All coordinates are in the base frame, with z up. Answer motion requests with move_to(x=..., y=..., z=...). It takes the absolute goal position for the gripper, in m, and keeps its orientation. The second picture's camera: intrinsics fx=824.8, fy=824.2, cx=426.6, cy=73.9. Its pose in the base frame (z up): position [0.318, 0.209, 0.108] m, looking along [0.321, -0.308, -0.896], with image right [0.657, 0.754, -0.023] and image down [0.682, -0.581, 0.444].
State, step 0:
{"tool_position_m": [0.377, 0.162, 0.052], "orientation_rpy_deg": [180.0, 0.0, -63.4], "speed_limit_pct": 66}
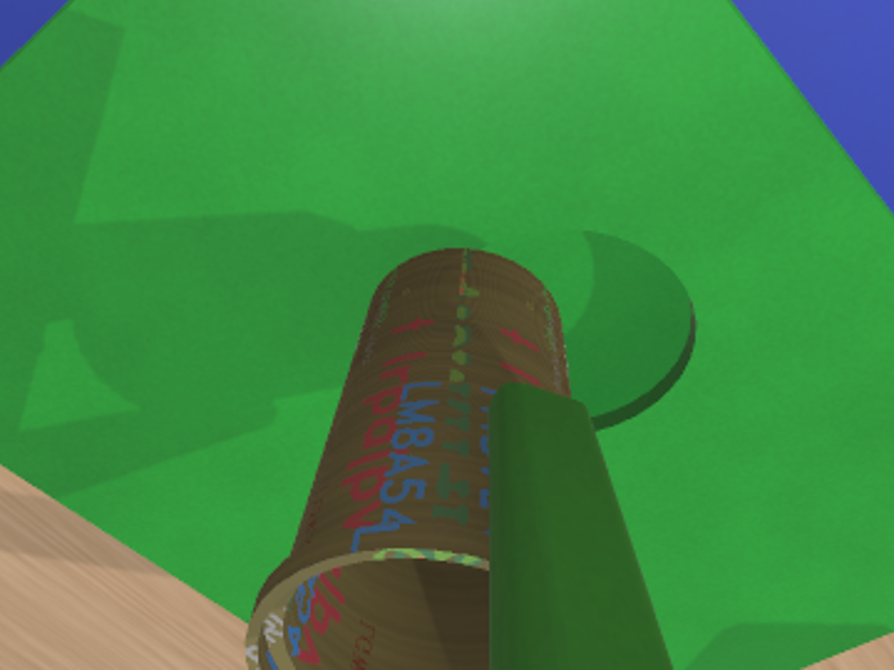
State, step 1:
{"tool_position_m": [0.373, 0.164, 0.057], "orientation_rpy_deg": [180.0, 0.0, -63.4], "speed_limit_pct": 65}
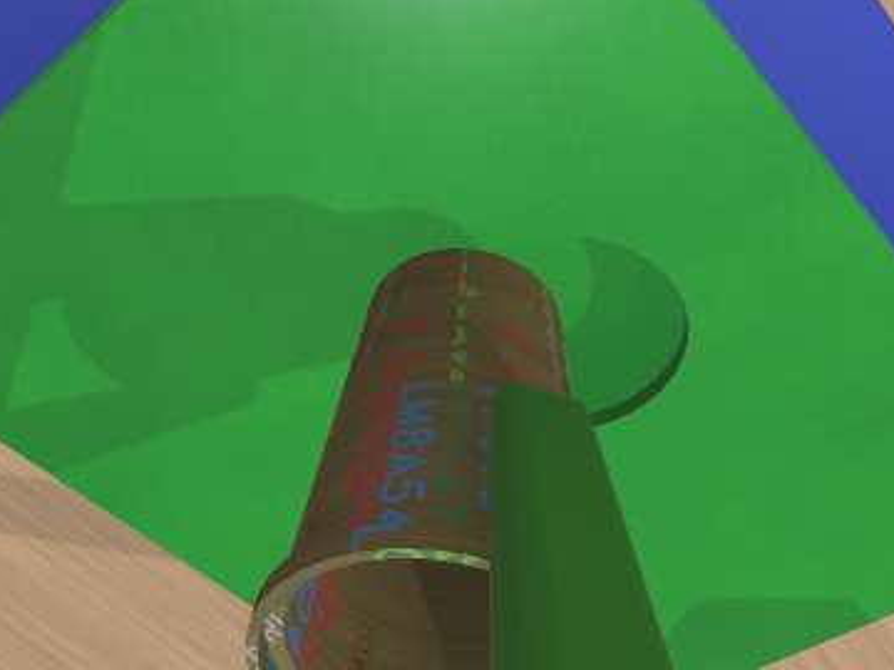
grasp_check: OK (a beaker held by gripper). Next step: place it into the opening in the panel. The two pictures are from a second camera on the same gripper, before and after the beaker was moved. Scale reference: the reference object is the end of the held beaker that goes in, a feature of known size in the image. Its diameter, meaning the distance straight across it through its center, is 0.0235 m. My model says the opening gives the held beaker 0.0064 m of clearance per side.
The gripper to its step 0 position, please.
move_to(x=0.377, y=0.162, z=0.052)
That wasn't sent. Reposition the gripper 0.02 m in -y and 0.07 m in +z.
move_to(x=0.373, y=0.144, z=0.127)
